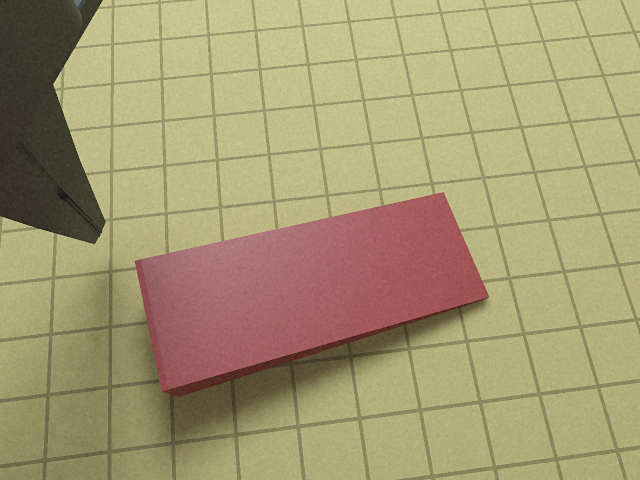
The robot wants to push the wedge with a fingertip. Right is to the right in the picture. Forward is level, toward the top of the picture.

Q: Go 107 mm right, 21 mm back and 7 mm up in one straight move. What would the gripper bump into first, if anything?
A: The wedge
